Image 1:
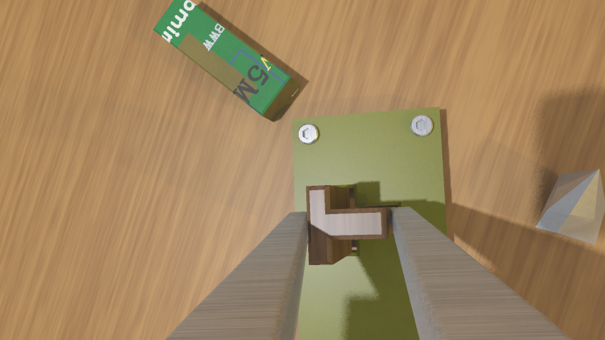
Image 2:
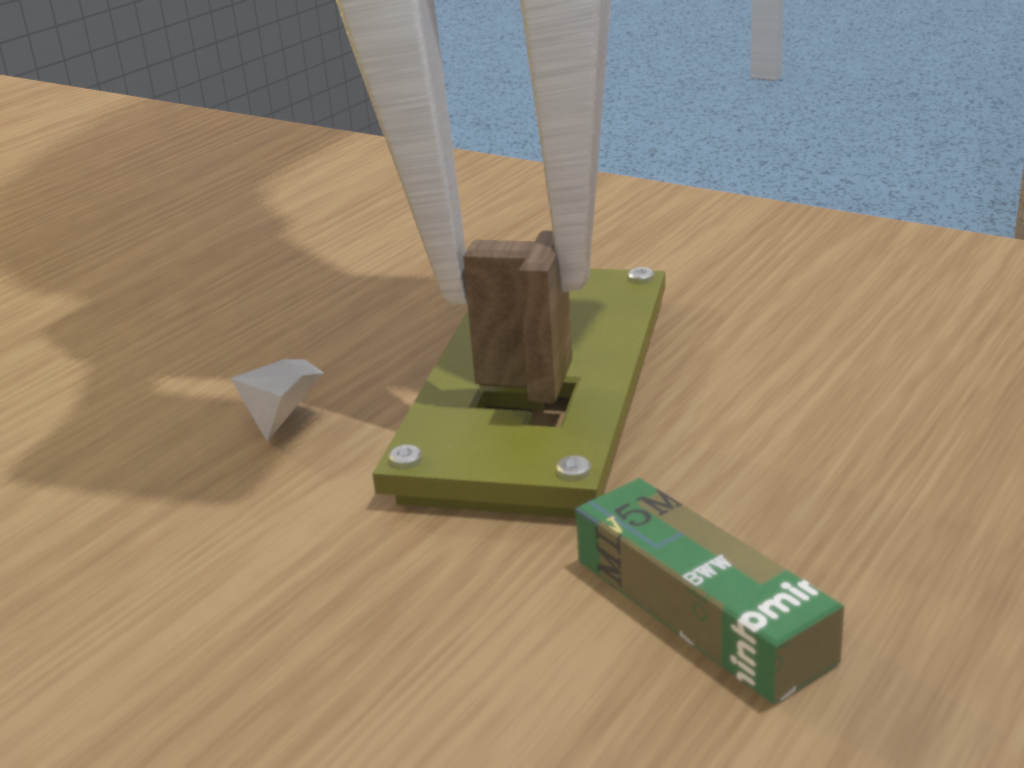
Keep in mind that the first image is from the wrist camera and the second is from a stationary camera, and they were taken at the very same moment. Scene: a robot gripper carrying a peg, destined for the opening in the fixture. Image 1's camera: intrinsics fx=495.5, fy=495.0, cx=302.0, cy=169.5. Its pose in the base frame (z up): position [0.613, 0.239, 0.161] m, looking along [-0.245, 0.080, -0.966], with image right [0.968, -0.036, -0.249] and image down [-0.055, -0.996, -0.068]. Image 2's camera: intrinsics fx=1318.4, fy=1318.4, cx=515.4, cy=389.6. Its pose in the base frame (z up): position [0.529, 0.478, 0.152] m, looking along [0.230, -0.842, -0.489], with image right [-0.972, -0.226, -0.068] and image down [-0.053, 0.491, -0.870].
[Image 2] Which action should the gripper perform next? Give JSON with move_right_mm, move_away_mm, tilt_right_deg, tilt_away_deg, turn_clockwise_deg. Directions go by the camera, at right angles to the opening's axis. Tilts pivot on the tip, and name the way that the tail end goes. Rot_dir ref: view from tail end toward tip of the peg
{"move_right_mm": 0.0, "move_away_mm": 0.0, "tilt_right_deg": 0, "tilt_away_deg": 0, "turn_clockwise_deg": 0}

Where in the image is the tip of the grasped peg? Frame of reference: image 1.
(363, 220)

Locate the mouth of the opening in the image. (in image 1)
(365, 219)

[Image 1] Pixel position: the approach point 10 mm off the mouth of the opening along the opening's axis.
(360, 220)

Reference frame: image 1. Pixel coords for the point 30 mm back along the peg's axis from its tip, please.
(346, 224)

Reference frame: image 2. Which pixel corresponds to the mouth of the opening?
(522, 398)

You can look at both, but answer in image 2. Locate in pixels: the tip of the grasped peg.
(521, 382)

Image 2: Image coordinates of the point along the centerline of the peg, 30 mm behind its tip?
(512, 255)

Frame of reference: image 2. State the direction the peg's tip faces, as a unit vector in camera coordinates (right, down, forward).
[0.07, 0.87, 0.49]

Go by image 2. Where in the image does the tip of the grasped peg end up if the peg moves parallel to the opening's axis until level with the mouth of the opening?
(523, 398)

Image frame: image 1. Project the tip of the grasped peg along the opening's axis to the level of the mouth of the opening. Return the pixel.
(365, 219)
